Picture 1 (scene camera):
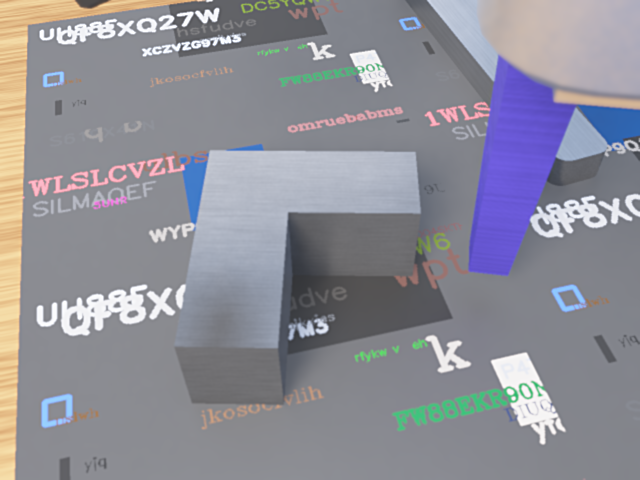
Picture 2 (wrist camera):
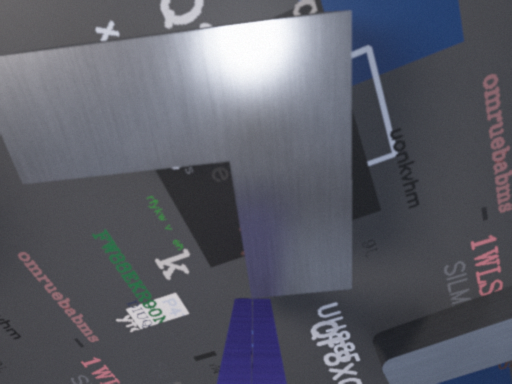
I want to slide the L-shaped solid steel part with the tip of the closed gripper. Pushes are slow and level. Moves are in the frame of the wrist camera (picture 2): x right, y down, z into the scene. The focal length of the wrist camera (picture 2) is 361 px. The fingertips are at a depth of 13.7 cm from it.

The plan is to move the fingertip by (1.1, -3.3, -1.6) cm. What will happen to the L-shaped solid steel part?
It slides, and turns counterclockwise by about 10° (seen from above).
